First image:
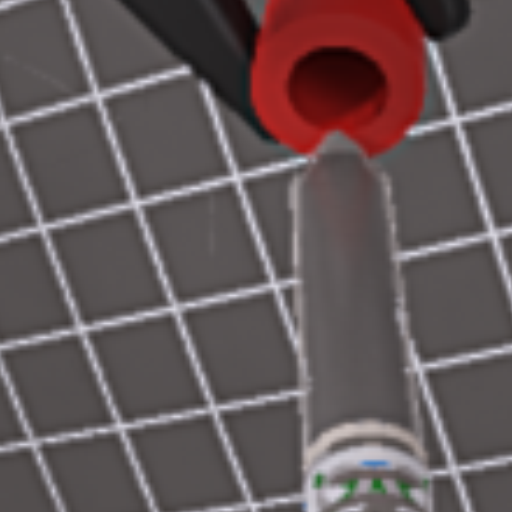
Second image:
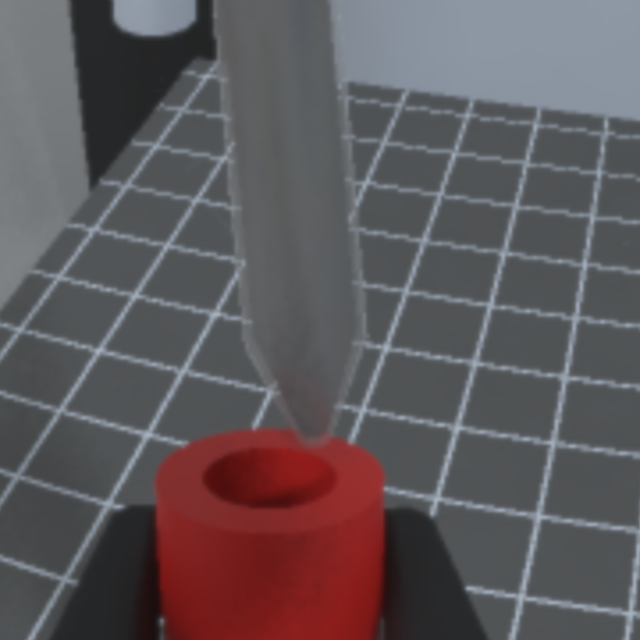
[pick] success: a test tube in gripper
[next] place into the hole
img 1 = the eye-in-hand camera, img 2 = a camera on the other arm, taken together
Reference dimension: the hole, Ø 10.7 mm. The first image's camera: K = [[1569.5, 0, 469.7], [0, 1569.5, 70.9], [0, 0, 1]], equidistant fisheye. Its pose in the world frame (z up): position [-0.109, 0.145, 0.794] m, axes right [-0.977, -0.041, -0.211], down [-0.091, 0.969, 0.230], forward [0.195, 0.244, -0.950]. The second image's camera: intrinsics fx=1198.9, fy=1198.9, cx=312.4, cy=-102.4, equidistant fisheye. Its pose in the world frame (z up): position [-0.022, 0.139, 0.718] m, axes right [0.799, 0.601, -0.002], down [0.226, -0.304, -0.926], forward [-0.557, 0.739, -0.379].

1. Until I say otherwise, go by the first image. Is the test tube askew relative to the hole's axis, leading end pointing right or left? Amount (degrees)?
left, 6°
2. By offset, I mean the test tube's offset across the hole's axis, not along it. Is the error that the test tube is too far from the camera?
Yes
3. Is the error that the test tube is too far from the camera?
Yes
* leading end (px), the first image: (336, 141)
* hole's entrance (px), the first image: (337, 89)
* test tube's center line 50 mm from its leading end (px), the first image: (367, 488)
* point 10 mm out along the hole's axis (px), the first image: (330, 143)
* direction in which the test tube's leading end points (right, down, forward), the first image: [-0.12, -0.52, 0.84]
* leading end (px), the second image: (315, 441)
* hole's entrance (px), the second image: (269, 476)
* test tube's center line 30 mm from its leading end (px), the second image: (283, 87)
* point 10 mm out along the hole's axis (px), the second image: (268, 365)
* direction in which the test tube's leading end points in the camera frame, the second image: [0.08, 0.99, -0.06]
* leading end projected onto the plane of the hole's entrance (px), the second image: (315, 452)
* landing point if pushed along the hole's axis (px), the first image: (337, 135)
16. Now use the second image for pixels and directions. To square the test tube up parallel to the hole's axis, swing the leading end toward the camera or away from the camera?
away
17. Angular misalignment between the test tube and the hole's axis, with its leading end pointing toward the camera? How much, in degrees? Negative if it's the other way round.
4
